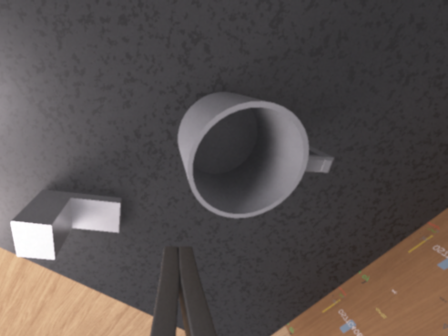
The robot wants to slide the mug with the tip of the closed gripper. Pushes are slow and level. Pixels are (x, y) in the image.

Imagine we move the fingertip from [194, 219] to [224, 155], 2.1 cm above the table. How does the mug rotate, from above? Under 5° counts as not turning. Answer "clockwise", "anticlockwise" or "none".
none
